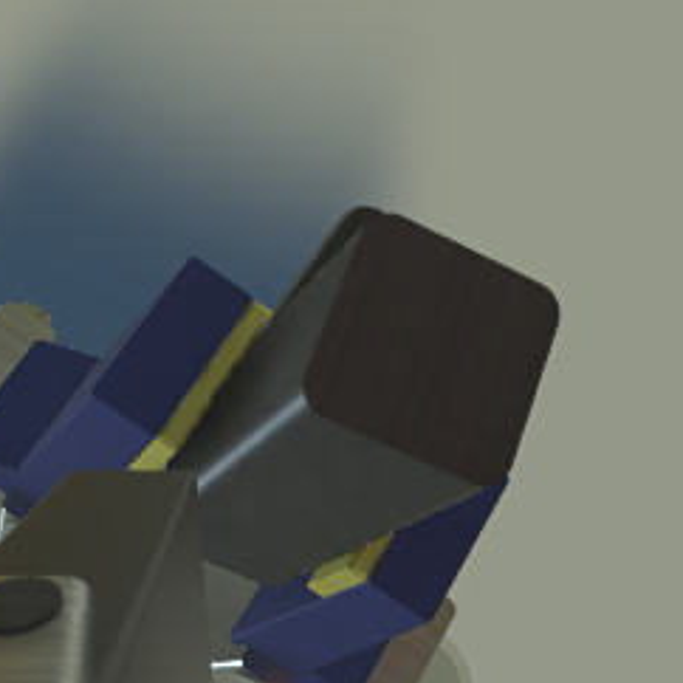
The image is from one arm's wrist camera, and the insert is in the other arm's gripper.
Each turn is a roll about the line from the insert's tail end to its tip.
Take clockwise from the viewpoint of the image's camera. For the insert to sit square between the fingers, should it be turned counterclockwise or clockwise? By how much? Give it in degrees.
clockwise, 11°

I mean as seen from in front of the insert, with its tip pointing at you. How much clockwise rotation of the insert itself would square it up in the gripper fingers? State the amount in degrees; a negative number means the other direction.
11

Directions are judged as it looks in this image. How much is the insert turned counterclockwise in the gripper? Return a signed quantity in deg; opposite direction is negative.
11
